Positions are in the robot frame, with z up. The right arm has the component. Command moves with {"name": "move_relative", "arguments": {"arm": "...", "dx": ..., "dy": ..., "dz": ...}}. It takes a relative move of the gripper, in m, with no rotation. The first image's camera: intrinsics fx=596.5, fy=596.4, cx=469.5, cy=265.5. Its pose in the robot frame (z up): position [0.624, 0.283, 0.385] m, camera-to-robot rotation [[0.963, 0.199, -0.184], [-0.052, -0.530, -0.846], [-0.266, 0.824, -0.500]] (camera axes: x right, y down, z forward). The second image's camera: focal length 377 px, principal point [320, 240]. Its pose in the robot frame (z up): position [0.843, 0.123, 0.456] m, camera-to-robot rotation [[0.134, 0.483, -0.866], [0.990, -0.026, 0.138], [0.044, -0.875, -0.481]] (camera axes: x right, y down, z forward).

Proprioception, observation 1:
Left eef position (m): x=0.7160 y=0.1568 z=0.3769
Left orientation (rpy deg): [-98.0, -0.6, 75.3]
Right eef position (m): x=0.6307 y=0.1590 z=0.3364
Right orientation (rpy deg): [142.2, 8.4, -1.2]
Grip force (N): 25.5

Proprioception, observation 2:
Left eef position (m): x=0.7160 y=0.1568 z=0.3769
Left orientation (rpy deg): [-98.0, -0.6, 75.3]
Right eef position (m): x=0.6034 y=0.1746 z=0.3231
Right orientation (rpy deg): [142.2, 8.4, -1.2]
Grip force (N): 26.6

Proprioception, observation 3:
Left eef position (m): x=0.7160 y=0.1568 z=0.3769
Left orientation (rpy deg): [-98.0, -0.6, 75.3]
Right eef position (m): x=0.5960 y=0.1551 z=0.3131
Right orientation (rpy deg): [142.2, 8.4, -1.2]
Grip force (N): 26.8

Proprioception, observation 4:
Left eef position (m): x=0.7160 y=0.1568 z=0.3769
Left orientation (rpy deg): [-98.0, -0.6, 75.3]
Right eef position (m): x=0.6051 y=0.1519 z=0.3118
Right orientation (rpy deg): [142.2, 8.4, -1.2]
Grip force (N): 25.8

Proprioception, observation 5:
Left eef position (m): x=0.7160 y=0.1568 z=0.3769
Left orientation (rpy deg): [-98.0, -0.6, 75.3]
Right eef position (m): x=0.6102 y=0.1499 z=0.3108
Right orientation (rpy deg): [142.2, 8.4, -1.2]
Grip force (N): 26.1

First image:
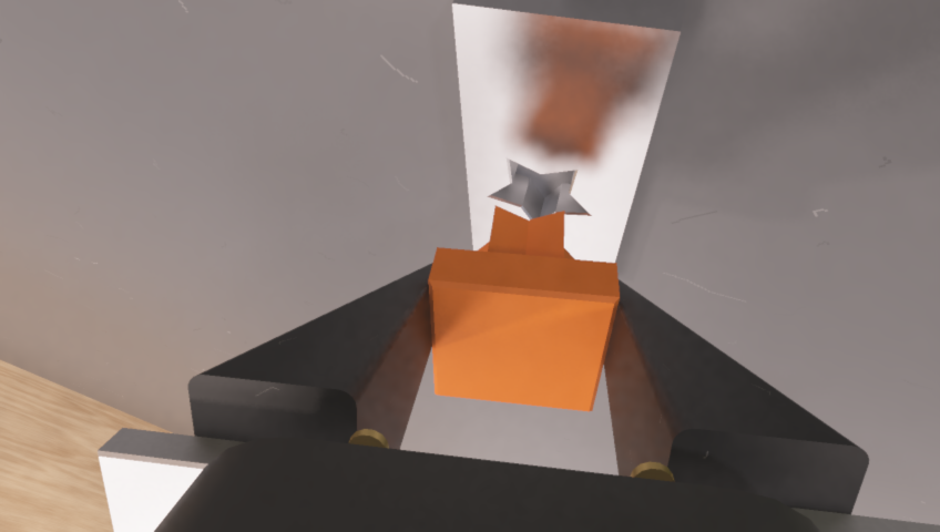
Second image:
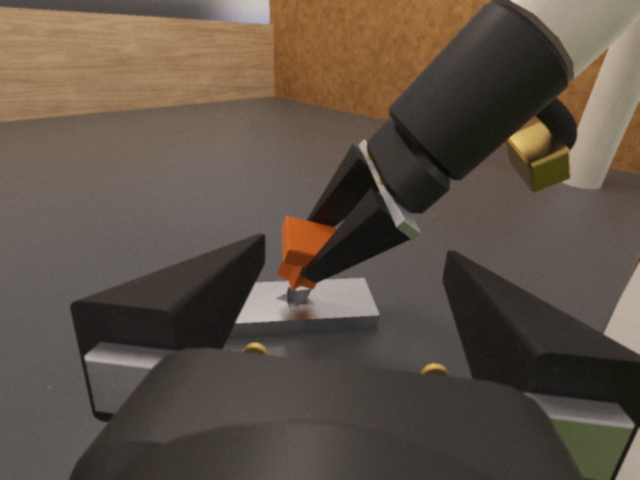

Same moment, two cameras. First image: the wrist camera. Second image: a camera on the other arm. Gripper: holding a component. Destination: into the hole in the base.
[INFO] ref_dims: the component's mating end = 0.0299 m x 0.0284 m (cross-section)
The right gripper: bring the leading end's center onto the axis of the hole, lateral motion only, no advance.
{"name": "move_relative", "arguments": {"arm": "right", "dx": -0.0001, "dy": -0.0001, "dz": 0.0000}}

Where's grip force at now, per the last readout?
26.1 N

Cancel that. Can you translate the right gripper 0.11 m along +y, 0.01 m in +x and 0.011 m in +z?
{"name": "move_relative", "arguments": {"arm": "right", "dx": 0.0100, "dy": 0.1100, "dz": 0.0110}}
